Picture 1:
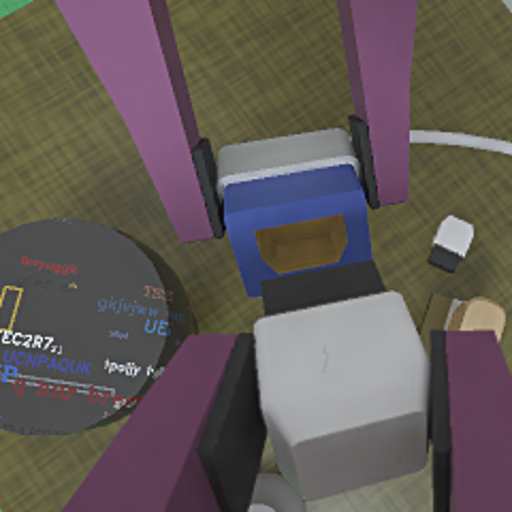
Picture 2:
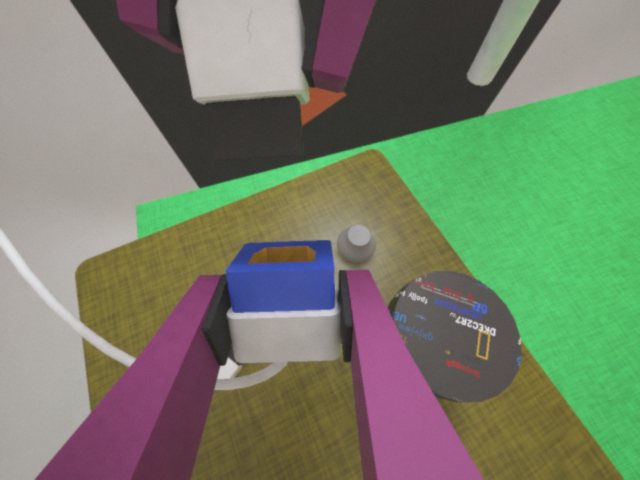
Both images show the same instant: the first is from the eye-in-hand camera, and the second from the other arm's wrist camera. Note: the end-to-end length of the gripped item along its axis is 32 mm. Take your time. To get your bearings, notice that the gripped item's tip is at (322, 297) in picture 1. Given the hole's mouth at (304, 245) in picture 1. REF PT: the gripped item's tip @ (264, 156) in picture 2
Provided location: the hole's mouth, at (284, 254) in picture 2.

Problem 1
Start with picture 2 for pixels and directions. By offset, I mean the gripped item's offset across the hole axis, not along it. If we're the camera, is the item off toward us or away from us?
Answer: toward us
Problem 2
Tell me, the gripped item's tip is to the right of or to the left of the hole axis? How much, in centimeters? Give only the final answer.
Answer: left, 0.27 cm
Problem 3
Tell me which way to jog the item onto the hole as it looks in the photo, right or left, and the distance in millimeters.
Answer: Right, 2.7 millimeters
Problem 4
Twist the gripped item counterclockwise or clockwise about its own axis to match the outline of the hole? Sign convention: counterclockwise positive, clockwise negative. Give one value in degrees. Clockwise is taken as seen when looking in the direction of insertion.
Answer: 2.0
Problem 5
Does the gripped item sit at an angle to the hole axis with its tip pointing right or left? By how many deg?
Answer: right, 1.4 deg
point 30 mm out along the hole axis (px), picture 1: (323, 344)
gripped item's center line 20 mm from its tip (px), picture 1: (345, 387)
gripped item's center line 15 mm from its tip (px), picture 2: (254, 82)
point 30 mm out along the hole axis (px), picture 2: (274, 144)
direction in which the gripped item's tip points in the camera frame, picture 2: [0.07, 0.94, 0.33]
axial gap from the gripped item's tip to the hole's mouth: 2.75 cm
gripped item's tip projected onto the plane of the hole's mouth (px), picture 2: (275, 266)
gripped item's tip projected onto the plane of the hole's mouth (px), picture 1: (303, 211)
